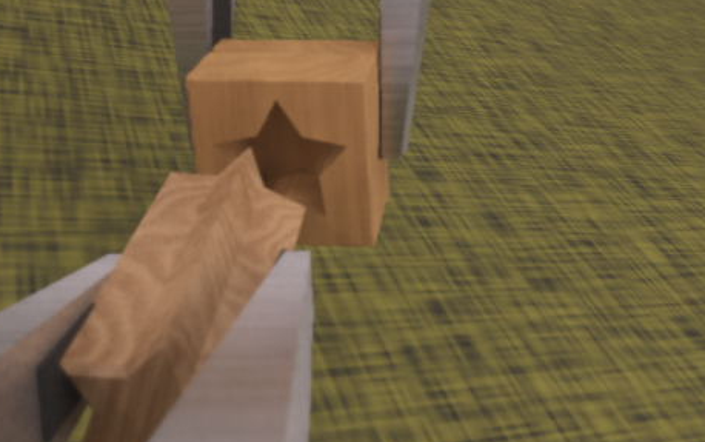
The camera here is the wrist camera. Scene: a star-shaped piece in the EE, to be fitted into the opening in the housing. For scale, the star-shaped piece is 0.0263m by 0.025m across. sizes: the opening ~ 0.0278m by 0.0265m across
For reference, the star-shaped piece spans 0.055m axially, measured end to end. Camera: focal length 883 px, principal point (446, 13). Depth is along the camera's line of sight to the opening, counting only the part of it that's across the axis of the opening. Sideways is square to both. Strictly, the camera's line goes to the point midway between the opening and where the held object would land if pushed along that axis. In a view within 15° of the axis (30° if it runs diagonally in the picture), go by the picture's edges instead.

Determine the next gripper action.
Tilt the star-shaped piece's back end 4° to the left and 3° further from the camera, pivoting on its leading end. Roll it 18° anticlockwise, as seen from its back end. Shift the star-shaped piece 4.1 mm to the right and 5.5 mm nearer to the camera. Then slide it straight in.

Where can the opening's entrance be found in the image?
(281, 165)

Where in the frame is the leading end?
(235, 206)

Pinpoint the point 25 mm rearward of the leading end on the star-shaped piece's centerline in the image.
(202, 282)

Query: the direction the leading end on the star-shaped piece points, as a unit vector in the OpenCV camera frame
[-0.01, -0.30, 0.95]

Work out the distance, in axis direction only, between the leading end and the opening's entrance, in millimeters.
11.9

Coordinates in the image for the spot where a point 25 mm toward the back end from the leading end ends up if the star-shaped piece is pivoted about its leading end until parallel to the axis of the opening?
(189, 283)

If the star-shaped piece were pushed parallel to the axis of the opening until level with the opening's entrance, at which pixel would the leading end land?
(252, 176)
